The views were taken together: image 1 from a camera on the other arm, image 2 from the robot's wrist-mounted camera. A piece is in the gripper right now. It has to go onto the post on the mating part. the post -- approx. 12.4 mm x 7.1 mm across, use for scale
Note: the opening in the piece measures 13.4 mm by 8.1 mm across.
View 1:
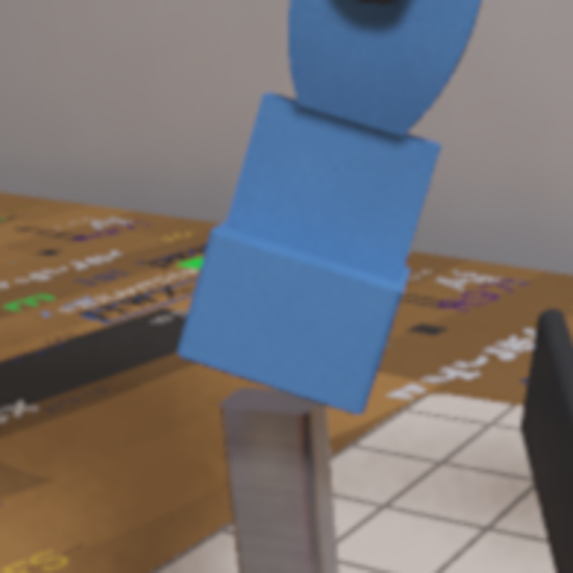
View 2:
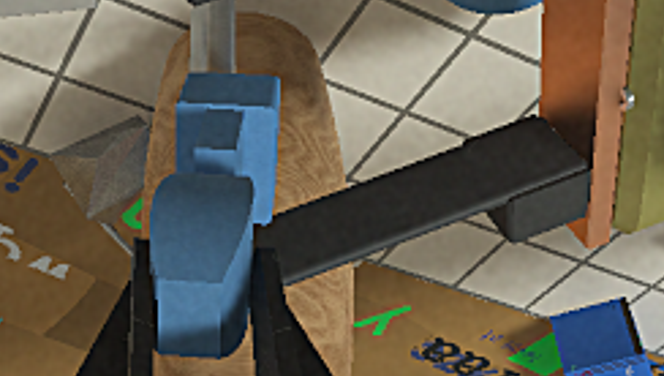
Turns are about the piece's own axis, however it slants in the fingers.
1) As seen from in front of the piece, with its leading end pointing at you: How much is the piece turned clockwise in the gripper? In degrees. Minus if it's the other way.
+7

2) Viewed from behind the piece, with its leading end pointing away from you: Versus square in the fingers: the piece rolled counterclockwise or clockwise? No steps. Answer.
Counterclockwise
